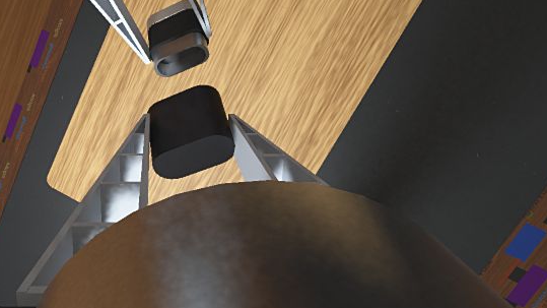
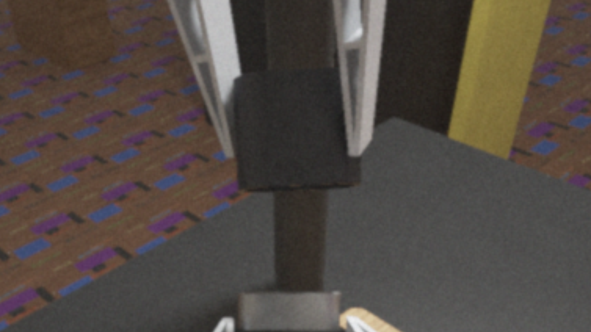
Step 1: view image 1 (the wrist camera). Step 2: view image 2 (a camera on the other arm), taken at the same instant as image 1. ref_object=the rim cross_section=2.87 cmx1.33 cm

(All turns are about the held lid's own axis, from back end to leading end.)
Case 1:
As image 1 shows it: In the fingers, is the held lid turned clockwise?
no
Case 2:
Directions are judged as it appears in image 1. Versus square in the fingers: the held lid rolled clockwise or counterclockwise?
counterclockwise
